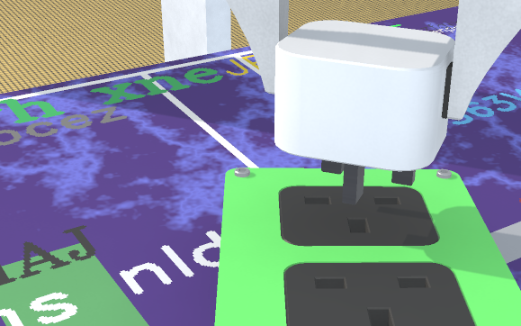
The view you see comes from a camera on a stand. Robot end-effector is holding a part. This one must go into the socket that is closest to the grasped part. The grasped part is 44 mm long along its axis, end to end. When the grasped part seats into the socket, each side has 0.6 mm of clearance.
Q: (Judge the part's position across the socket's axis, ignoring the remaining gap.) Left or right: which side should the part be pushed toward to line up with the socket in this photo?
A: left
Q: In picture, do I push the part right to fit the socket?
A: No
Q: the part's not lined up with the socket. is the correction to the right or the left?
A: to the left
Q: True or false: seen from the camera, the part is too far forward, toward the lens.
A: True
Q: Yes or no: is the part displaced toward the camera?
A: Yes
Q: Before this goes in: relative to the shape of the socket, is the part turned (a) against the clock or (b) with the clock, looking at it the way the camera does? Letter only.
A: b
